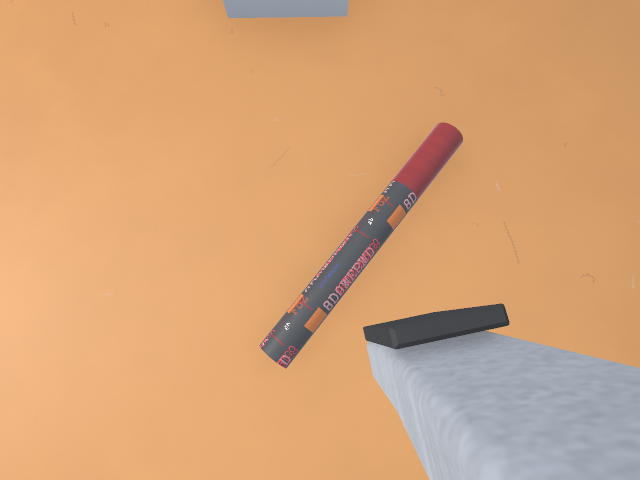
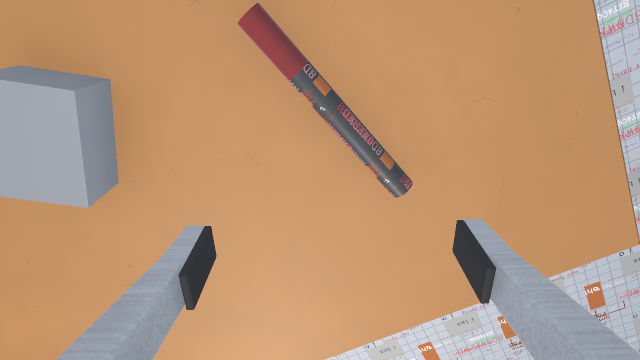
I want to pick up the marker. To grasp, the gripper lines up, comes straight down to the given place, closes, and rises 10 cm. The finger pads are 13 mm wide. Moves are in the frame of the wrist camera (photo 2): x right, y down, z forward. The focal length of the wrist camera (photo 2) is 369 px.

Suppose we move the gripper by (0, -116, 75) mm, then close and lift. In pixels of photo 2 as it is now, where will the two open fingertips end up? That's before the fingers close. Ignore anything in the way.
(253, 6) and (403, 2)

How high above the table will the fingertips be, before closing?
3 mm

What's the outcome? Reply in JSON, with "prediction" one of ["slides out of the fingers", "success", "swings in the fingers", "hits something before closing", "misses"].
{"prediction": "hits something before closing"}
